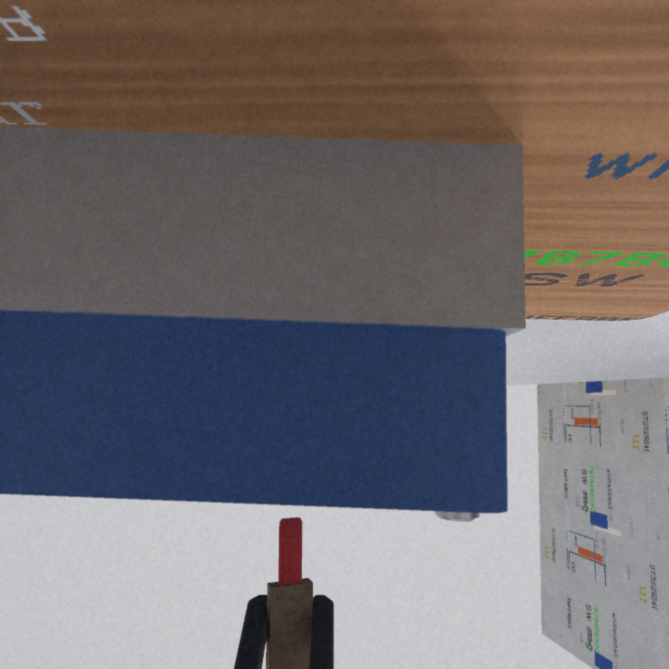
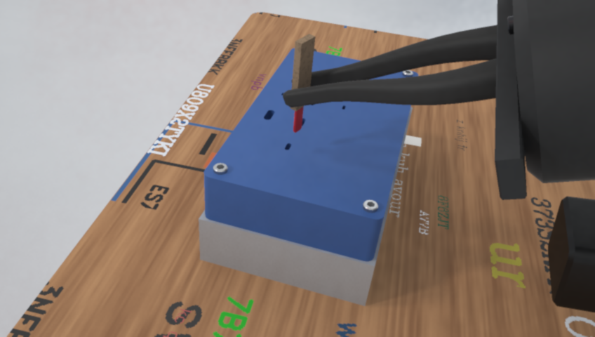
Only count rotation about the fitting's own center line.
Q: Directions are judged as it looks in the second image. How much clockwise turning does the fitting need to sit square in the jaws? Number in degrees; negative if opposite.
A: -21
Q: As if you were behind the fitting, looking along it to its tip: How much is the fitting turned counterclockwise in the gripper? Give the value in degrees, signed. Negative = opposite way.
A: -21
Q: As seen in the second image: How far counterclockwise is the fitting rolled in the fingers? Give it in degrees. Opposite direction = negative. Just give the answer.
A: -21
